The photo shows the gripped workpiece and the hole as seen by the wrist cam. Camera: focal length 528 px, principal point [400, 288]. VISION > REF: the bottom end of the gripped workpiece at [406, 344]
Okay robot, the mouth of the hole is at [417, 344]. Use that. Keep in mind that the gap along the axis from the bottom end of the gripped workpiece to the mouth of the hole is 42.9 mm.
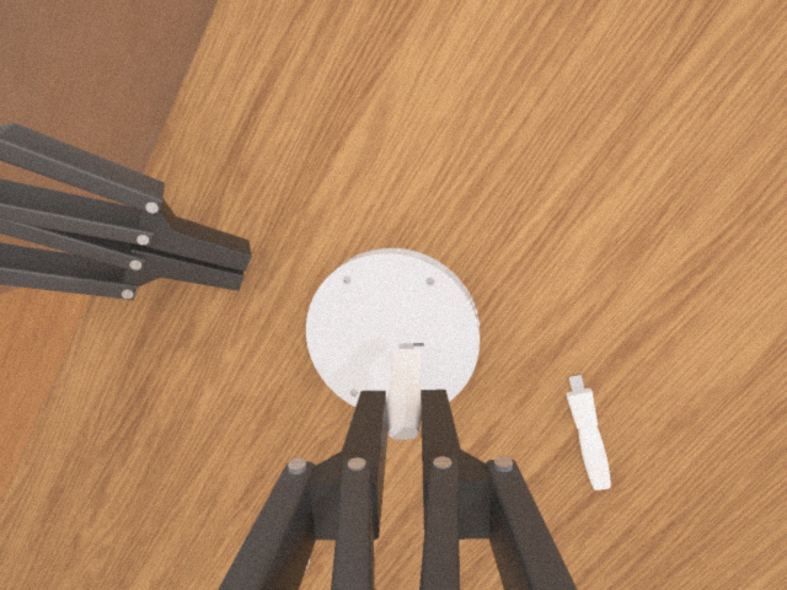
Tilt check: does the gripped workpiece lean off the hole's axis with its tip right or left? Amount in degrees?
Left, 7.7°
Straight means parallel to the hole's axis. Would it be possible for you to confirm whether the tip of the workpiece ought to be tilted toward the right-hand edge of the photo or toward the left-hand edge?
It ought to be tilted toward the right-hand edge.
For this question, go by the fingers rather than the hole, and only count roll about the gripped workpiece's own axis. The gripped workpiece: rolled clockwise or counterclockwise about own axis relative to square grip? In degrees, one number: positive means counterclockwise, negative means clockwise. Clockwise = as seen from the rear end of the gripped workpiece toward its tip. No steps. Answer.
0.0
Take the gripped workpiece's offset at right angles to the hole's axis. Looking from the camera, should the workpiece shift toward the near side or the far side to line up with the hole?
Far side
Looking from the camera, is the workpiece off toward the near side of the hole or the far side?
Near side
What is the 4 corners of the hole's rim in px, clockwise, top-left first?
[411, 342], [424, 343], [424, 346], [411, 346]
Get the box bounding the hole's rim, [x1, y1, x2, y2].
[411, 342, 424, 346]
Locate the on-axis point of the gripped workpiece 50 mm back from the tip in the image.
[404, 400]
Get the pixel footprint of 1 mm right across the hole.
1.9
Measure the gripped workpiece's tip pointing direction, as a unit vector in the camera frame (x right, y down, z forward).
[0.02, -0.29, 0.96]
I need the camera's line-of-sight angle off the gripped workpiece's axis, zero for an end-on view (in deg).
23.1°
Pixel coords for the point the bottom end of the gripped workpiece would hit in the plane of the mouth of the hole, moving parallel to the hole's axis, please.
[418, 312]
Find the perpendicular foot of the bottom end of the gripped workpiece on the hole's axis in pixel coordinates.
[405, 381]
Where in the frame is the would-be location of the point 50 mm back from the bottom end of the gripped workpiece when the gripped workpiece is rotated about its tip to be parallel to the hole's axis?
[384, 399]
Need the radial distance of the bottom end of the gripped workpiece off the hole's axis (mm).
17.9 mm
